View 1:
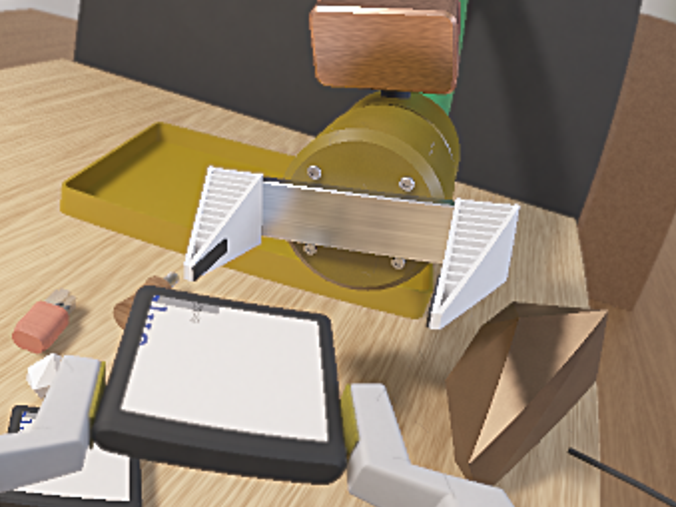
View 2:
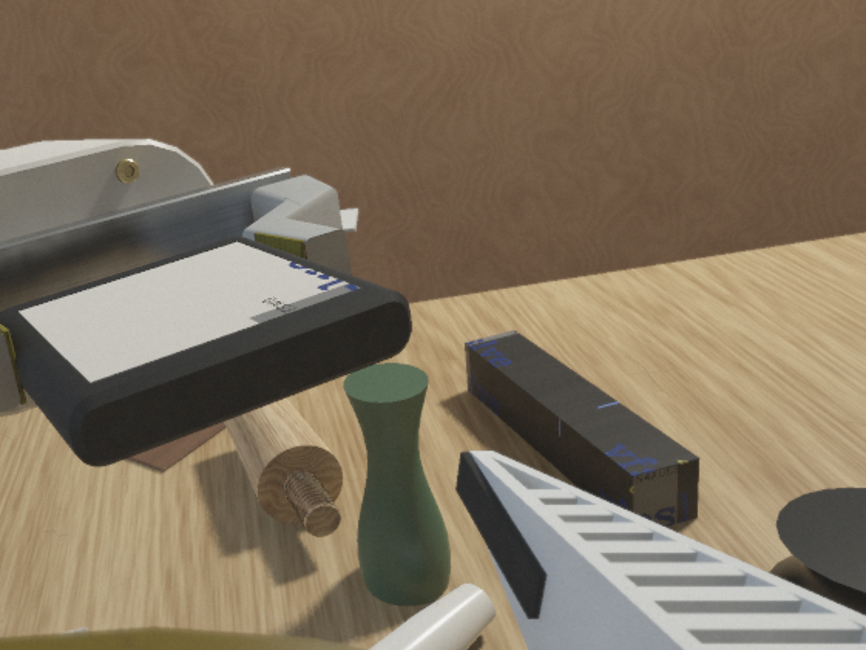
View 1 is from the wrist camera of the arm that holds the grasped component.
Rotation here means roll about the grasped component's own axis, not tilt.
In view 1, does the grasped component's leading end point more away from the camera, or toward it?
away
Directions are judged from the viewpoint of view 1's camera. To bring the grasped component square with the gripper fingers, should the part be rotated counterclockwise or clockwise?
counterclockwise
